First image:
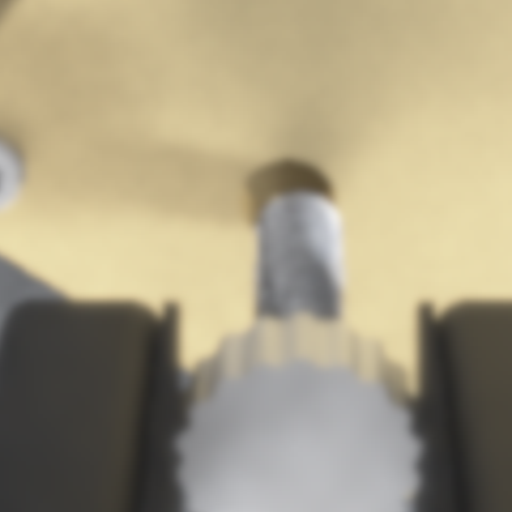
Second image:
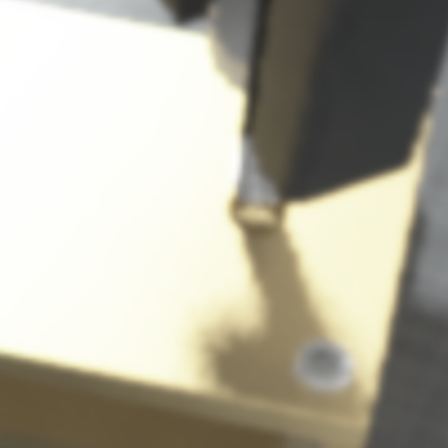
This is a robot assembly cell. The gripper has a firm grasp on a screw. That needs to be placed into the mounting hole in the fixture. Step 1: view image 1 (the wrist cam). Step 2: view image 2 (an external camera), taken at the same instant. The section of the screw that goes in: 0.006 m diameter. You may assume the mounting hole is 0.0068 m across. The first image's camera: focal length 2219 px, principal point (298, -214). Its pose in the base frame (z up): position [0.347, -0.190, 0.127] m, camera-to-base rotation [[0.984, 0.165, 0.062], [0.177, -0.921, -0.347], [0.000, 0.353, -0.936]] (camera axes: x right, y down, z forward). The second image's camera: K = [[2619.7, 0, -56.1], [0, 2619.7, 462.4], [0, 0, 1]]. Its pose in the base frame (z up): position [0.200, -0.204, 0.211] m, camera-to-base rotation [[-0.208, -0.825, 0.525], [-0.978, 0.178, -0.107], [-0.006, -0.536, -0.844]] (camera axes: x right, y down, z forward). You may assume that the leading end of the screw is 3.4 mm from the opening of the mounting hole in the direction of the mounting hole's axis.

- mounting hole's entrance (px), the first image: (287, 200)
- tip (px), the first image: (298, 228)
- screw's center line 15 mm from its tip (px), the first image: (298, 357)
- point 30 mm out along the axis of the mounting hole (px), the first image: (285, 474)
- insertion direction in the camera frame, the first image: [0.00, -0.35, 0.94]
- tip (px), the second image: (258, 184)
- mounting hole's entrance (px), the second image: (257, 210)
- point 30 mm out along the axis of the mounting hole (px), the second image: (286, 18)
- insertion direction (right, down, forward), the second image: [0.01, 0.54, 0.84]
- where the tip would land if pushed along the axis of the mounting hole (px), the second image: (255, 204)
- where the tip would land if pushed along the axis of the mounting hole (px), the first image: (298, 202)
